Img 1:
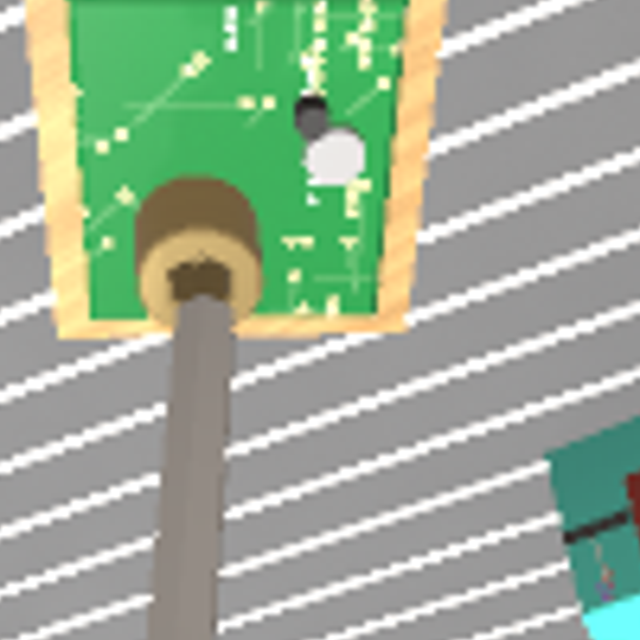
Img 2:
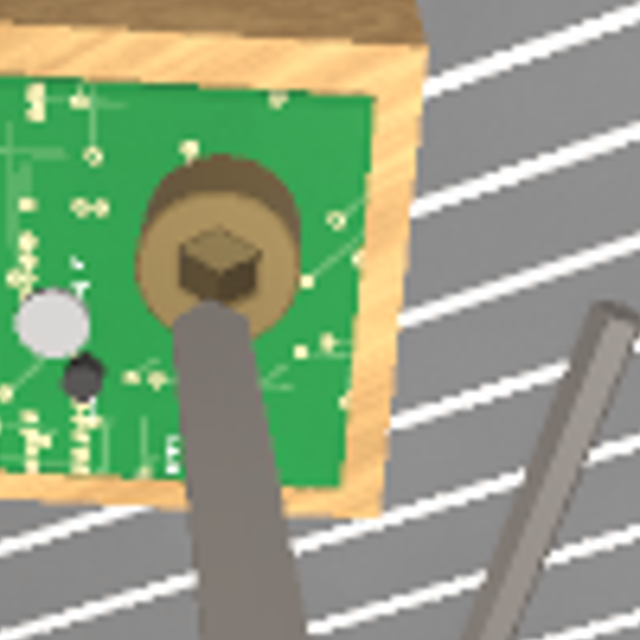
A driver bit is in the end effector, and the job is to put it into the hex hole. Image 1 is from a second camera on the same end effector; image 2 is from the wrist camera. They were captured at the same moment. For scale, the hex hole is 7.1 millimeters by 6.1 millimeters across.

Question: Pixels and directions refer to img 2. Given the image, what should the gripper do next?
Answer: Tilt the driver bit's back end 6° left, pivoting on its tip. Turn it 4° clockwise, as seen from its back end. Move the driver bit 2 mm to the near side. Then push it straight in.
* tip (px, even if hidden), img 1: (206, 318)
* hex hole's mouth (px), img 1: (200, 285)
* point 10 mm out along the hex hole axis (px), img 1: (206, 348)
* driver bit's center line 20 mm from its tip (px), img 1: (195, 457)
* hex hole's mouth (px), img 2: (217, 271)
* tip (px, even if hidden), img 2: (209, 335)
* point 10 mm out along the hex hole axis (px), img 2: (211, 324)
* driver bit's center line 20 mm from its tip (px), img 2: (227, 460)
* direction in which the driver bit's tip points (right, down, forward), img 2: [-0.09, -0.48, 0.87]
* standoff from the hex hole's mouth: 8 mm
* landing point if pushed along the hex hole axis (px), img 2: (214, 294)
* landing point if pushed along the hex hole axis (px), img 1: (202, 268)
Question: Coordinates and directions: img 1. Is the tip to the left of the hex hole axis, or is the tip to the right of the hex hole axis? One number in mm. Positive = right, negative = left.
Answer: 0
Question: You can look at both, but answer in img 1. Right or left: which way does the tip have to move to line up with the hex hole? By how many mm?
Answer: 0 mm
